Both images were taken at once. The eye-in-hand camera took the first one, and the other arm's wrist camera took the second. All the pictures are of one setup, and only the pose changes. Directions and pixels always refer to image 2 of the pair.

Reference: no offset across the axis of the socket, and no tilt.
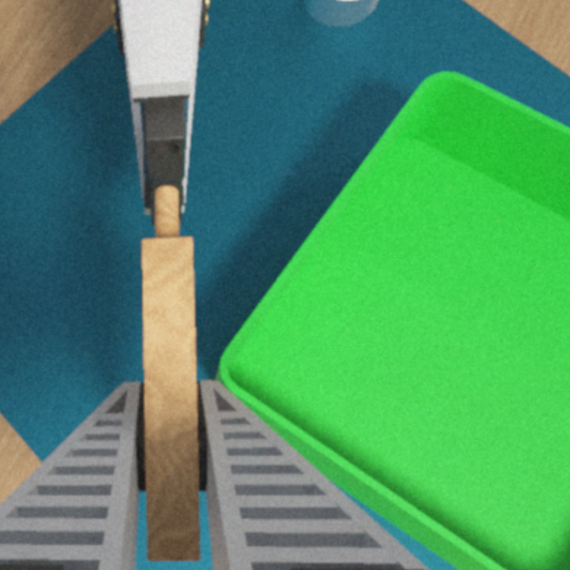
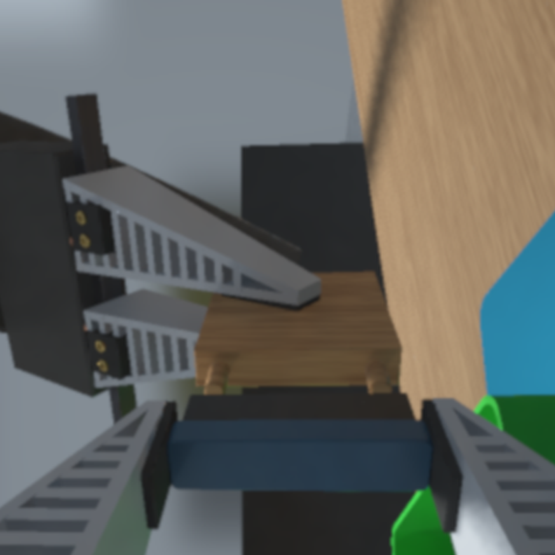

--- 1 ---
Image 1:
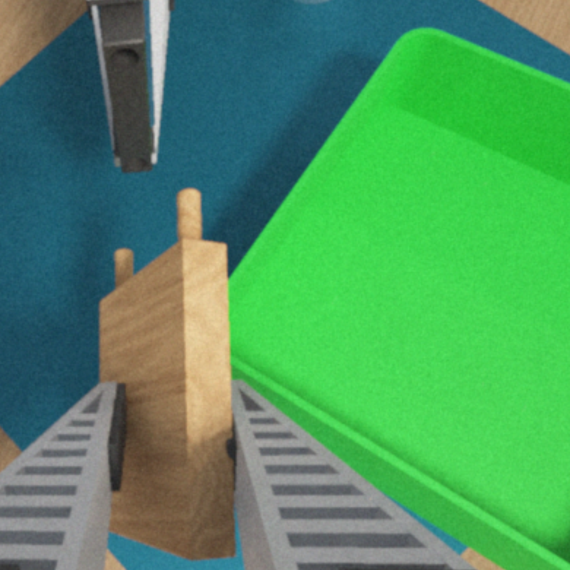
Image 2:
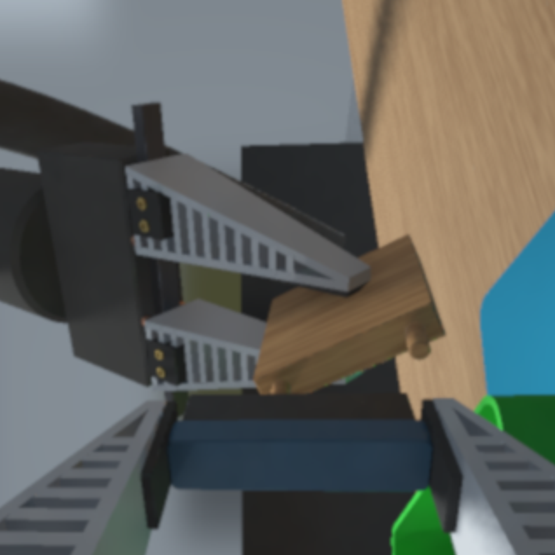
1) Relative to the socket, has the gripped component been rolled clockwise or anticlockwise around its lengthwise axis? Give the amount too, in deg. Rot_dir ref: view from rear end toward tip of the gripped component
Clockwise, 27°
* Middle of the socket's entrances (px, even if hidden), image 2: x=296, y=410
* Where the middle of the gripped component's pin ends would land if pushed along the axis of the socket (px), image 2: x=352, y=424
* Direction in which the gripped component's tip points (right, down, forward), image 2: [-0.15, 0.48, -0.86]
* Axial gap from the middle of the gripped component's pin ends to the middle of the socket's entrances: 2.30 cm

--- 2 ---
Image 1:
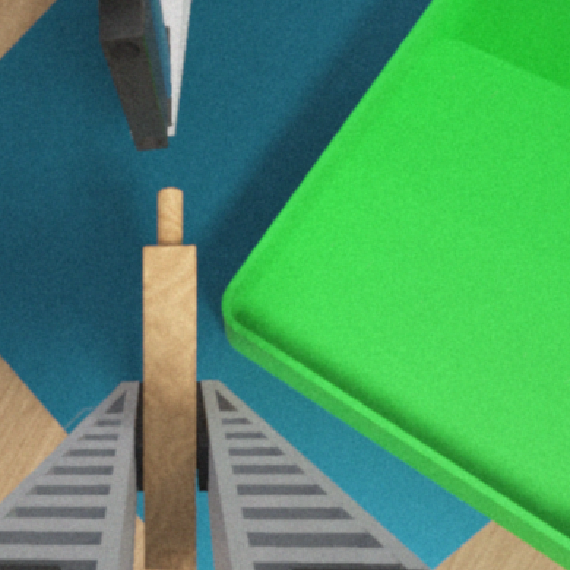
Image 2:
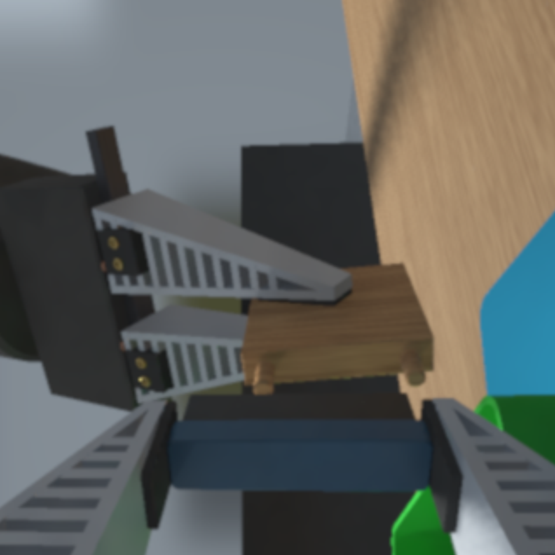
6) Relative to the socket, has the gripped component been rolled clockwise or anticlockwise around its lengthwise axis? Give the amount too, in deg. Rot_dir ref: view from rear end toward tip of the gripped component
Clockwise, 5°
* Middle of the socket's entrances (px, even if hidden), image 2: x=296, y=410
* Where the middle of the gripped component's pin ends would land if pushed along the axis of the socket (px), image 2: x=344, y=432
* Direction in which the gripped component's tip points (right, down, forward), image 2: [-0.11, 0.48, -0.87]
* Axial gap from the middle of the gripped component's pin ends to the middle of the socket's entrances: 2.57 cm
